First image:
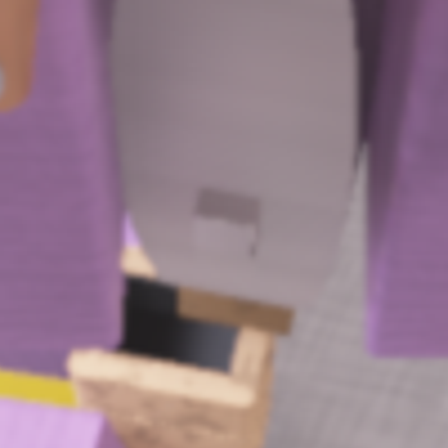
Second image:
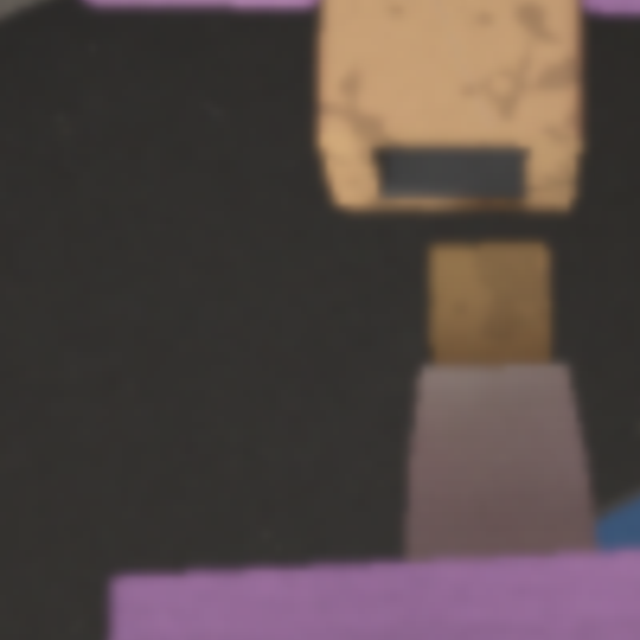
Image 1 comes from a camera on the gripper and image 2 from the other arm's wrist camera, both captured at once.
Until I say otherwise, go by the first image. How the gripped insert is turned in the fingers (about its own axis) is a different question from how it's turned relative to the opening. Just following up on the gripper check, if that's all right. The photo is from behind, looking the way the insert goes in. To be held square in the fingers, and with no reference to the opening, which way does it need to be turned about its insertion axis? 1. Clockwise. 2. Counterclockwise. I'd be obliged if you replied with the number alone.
2
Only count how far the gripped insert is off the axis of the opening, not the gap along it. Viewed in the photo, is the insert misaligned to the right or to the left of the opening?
Right
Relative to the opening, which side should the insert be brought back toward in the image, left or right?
Left
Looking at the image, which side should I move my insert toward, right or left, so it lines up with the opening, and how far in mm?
Left, 4.7 mm
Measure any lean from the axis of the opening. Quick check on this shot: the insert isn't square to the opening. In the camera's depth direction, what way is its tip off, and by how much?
Toward the camera, 3°
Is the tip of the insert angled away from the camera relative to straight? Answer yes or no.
no
